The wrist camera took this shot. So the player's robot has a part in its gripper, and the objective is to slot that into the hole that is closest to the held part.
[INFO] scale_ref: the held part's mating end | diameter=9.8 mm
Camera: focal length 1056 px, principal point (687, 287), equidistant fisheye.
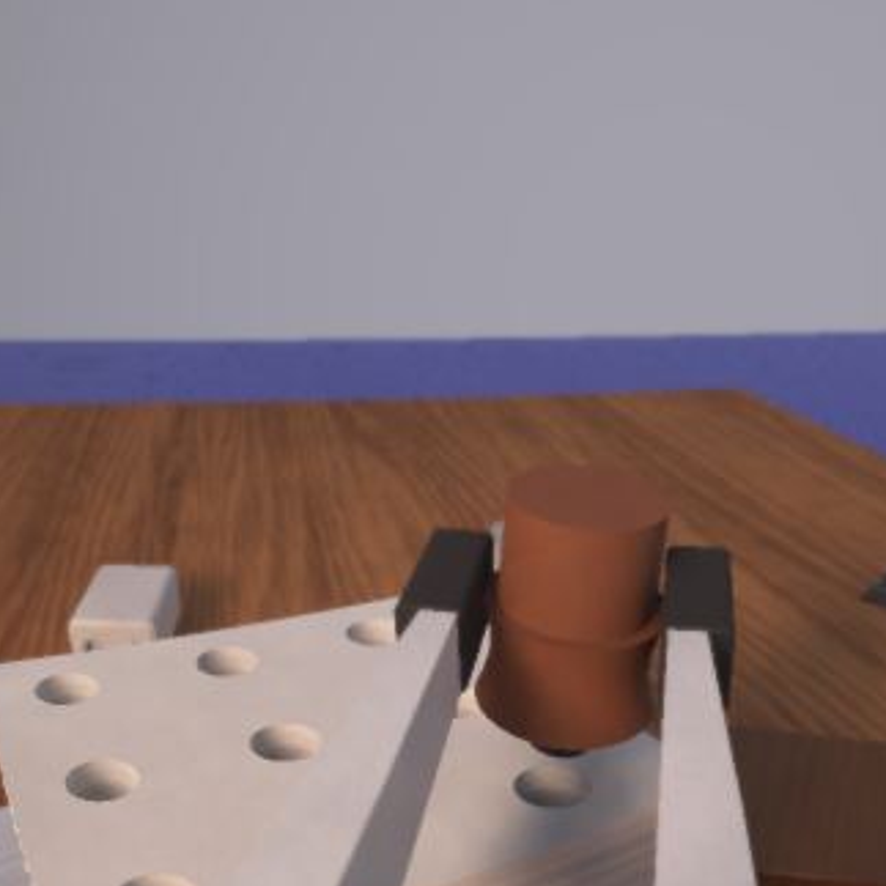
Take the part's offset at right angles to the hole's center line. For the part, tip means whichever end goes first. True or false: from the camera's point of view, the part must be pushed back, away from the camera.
False
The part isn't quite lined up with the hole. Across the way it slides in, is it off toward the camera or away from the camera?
away
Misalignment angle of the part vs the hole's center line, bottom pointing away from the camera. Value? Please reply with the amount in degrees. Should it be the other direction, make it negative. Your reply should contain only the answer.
5
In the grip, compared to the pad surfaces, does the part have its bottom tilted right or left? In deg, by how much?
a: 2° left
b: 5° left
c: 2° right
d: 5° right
b
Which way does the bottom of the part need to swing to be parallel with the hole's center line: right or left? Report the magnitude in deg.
Right, 4°
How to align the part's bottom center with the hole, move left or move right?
Left
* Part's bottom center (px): (559, 739)
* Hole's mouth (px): (552, 786)
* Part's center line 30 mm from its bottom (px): (581, 560)
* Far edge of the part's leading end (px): (560, 720)
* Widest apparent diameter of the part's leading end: 64 px
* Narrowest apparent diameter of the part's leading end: 37 px
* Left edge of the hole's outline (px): (513, 785)
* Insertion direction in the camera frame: [-0.06, 0.99, 0.12]
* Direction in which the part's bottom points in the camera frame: [-0.14, 0.97, 0.20]
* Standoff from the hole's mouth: 5.3 mm
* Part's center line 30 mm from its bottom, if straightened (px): (563, 551)
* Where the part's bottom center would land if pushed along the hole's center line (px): (559, 768)
